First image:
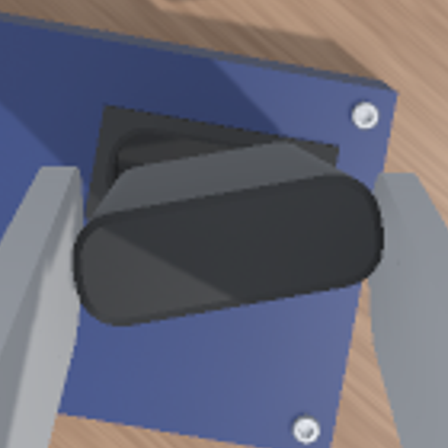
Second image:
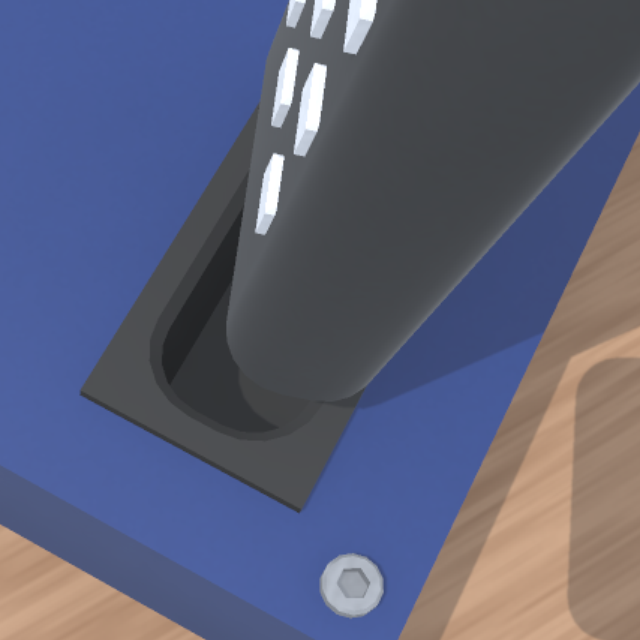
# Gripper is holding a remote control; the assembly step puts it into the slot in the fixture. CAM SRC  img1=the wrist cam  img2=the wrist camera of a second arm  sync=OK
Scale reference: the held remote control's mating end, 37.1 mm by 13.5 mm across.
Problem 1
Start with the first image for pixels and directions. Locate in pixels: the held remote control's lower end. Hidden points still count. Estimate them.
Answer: x=212, y=190

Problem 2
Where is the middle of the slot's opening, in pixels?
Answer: x=211, y=182

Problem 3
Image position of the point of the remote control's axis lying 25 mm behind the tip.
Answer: x=215, y=201

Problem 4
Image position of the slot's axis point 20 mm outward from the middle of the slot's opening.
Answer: x=213, y=202

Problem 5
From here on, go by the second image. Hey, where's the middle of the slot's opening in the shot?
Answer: x=304, y=248

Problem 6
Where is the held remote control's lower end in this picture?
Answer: x=318, y=207

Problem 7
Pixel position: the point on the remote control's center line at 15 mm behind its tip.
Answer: x=367, y=121

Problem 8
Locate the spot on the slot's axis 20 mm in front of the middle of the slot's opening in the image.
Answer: x=341, y=134

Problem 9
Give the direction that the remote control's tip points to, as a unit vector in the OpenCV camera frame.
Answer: [-0.14, 0.34, 0.93]

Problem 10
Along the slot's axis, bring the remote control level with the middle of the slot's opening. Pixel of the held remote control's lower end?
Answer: x=305, y=248

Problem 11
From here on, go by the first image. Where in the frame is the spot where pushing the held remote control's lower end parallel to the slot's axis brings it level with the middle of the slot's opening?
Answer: x=212, y=182

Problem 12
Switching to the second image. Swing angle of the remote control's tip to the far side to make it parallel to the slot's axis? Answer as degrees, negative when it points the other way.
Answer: -0.4

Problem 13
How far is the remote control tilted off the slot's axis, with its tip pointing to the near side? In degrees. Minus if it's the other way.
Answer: -0.4

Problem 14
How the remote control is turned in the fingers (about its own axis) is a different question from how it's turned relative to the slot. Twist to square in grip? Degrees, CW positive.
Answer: +11.0°

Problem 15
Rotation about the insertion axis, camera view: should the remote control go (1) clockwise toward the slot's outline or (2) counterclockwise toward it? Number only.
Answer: 1

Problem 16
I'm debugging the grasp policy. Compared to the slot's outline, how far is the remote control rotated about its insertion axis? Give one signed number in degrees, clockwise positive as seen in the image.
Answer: -20.0°

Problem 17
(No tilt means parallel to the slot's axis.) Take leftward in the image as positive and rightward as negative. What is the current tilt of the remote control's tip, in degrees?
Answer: 5.9°

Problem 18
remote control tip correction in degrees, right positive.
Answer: 5.9
